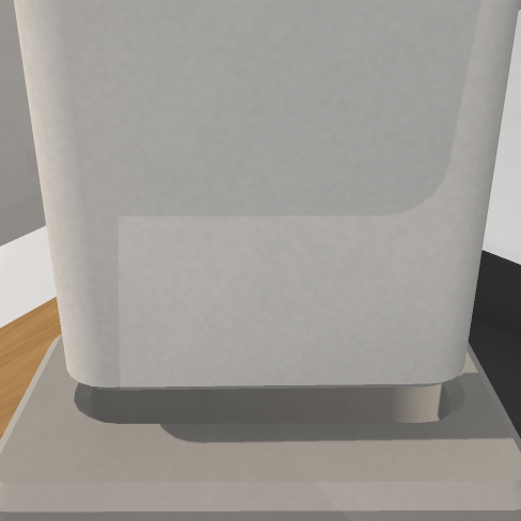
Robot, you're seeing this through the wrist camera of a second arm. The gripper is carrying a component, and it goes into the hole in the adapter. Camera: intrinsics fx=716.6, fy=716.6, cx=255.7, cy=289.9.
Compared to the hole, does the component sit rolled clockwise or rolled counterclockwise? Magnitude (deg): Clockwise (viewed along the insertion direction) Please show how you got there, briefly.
Across its leading end, its midline runs from (82, 364) to (448, 360)
Matched to the hole, that would run from (82, 362) to (448, 362)
So it's rolled about 1° counterclockwise
Answer: Counterclockwise, 1°
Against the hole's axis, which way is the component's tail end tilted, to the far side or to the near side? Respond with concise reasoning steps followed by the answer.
If it were straight, the component would be seen about 59° from end-on
It's seen about 57° from end-on
Its tail end leans 59 - 57 = 2° to the near side, so its leading end points to the far side
Answer: Near side
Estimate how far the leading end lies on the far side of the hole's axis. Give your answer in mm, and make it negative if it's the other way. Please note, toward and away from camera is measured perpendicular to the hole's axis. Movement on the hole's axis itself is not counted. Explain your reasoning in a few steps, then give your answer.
Leading end at (265, 362), hole at (269, 384)
Gap along the axis ≈ 7.0 mm
Pushed straight in, it lands at (265, 409)
Its miss has a component of 25.2 px to the near side
Scale that way ≈ 4.25 px/mm
Offset = 25.2 / 4.25 = 5.9 mm
Answer: -5.9
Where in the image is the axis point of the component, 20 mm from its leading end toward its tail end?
(266, 210)
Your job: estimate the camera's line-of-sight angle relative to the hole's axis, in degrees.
57°
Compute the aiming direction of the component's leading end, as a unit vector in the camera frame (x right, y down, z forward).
[0.00, 0.89, 0.45]
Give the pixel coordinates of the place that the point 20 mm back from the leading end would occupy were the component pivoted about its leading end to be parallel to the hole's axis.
(265, 208)
